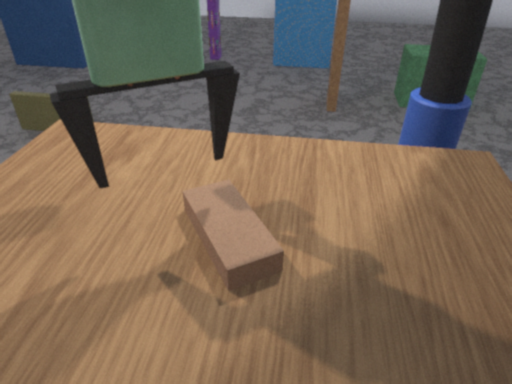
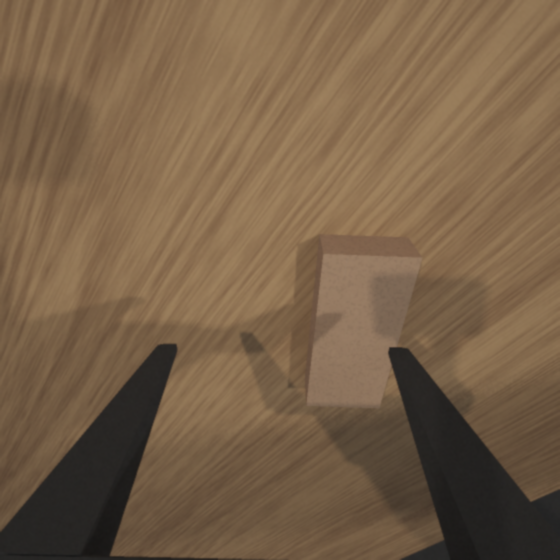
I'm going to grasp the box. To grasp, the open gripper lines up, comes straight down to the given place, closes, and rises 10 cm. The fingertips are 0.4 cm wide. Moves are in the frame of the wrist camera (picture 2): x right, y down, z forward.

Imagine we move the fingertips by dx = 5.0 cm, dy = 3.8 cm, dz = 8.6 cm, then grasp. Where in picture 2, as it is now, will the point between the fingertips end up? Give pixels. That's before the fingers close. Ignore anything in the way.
[353, 378]

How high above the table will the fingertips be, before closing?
1.2 cm

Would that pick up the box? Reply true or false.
true
